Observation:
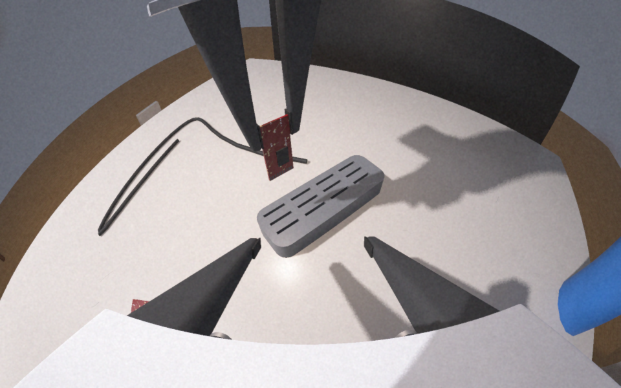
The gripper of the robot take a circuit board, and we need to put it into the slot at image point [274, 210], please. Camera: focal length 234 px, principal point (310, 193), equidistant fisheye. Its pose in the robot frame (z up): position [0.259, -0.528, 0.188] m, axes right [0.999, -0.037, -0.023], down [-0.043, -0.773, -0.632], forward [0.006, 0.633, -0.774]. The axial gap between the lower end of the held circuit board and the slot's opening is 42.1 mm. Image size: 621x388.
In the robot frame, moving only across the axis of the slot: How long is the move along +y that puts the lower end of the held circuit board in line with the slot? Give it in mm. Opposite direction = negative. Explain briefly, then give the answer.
Move right ≈ -11.5 mm, along [0.98, 0.21, 0.00]
Move to the far side ≈ 0.0 mm, along [-0.21, 0.98, 0.00]
y: -11.5 × 0.21 + 0.0 × 0.98 = -2.4 mm
Final answer: -2.4
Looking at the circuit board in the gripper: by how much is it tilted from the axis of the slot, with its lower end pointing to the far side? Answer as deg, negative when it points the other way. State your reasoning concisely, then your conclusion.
If it were straight, the circuit board would be seen about 45° from end-on
It's seen about 45° from end-on
Its back end leans 45 - 45 = 0°
Final answer: 0
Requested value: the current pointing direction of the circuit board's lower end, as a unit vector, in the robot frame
[0.00, 0.00, -1.00]
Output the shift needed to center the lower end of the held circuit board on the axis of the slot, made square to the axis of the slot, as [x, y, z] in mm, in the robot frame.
[-11.3, -2.4, 0.0]
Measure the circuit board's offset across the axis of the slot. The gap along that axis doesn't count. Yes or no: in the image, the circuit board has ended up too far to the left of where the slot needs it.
No
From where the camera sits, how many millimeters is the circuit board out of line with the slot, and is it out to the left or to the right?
11.5 mm, to the right
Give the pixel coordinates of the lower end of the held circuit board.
(281, 174)
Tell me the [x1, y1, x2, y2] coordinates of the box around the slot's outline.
[263, 203, 285, 217]
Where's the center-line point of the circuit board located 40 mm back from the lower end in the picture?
(274, 130)
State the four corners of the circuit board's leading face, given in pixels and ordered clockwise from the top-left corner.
(268, 180), (292, 167), (293, 168), (270, 181)
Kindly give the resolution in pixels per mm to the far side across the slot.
0.9
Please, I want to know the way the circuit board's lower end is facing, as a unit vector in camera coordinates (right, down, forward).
[0.02, 0.63, 0.77]
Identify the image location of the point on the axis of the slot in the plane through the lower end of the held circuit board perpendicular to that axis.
(266, 177)
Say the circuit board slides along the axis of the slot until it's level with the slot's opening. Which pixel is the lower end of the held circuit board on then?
(287, 207)
